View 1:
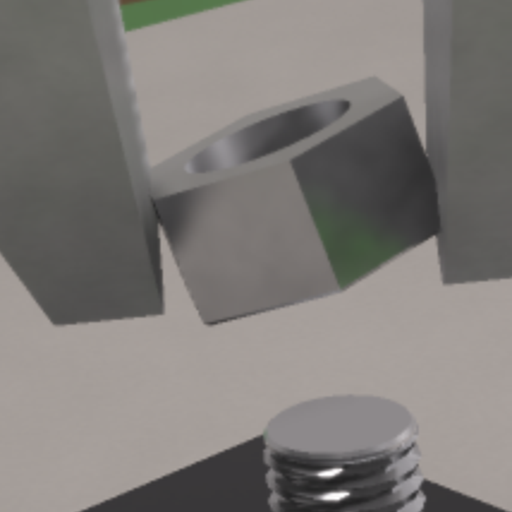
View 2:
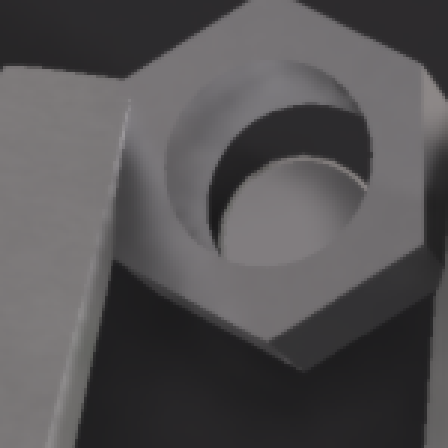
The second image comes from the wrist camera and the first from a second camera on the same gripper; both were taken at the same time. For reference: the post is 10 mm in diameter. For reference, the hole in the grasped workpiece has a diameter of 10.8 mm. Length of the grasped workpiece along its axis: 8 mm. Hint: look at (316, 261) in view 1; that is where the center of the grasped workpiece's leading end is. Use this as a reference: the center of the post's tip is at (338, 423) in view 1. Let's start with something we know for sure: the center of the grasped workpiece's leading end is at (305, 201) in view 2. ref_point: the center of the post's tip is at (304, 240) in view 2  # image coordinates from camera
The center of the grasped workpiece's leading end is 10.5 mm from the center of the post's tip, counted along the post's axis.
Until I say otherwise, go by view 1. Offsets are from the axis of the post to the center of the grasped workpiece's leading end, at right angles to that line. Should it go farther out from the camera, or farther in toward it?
Farther in toward the camera, 0.8 mm.
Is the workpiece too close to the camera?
No.
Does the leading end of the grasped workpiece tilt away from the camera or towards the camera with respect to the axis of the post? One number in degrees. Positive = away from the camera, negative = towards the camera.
-5
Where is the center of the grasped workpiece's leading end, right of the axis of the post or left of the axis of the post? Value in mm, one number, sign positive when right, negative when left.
-0.3
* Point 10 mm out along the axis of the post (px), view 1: (323, 274)
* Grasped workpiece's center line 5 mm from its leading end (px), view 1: (287, 188)
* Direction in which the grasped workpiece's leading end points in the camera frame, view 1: [0.38, 0.90, 0.20]
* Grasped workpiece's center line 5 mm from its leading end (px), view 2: (283, 178)
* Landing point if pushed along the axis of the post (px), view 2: (300, 224)
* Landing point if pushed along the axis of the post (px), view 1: (333, 418)
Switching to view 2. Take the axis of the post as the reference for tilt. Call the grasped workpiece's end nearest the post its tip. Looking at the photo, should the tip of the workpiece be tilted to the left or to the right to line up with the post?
To the left.
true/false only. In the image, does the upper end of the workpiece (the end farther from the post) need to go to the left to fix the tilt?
false
